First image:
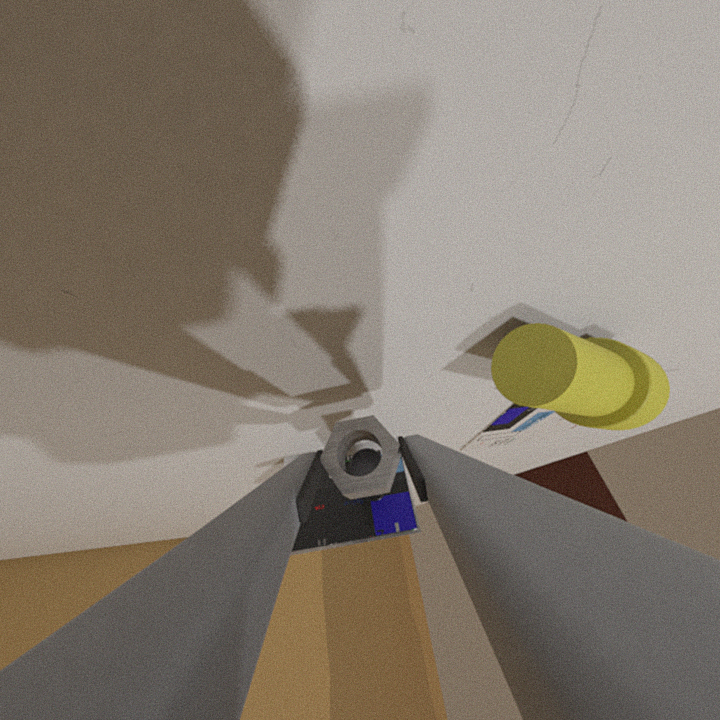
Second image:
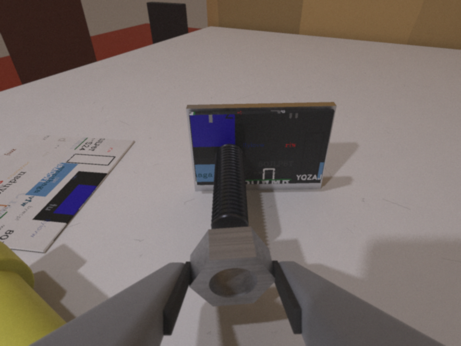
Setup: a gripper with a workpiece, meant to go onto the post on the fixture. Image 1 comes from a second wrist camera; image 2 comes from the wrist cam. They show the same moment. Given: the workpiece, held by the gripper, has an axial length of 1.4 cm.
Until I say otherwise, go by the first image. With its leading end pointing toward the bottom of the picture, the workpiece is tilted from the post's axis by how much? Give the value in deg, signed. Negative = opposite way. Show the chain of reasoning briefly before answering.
Leading end at (365, 460)
10 mm back along its center line: (360, 454)
If it were straight, that would be at (362, 454)
The difference has a component of 0.3 px toward the bottom of the picture
At about 2.77 px/mm, that's 0.3 / 2.77 = 0.1 mm
Its back end leans asin(0.1 / 10) = 1° that way, so its leading end points toward the top of the picture
Answer: -1

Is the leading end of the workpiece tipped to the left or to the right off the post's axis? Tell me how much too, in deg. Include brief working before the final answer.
Leading end at (365, 460)
10 mm back along its center line: (360, 454)
If it were straight, that would be at (362, 454)
The difference has a component of 2.1 px to the left
At about 2.71 px/mm, that's 2.1 / 2.71 = 0.8 mm
Its back end leans asin(0.8 / 10) = 5° that way, so its leading end points to the right
Answer: 5 degrees right

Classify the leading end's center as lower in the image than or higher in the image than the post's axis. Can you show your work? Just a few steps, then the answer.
Leading end at (365, 460), post at (366, 465)
Gap along the axis ≈ 12.4 mm
Pushed straight on, it lands at (367, 467)
Its miss has a component of 2.2 px toward the bottom of the picture
Scale that way ≈ 2.4 px/mm
Offset = 2.2 / 2.4 = 0.9 mm
Answer: lower

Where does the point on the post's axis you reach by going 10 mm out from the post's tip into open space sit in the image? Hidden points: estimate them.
(365, 460)

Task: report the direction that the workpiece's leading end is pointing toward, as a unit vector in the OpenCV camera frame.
[0.17, 0.52, 0.84]

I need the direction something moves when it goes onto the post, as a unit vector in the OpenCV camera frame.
[0.09, 0.54, 0.84]

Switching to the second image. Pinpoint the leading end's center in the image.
(229, 251)

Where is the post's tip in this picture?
(229, 229)

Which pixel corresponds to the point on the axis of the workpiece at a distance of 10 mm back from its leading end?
(232, 274)

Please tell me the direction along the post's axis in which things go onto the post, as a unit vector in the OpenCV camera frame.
[-0.01, -0.58, 0.81]

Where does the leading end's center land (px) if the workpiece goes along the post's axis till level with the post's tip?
(229, 227)

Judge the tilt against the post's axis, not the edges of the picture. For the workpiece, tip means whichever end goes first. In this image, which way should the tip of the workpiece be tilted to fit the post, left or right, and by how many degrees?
Right, 4 degrees

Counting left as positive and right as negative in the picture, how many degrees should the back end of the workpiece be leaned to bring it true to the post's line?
4°
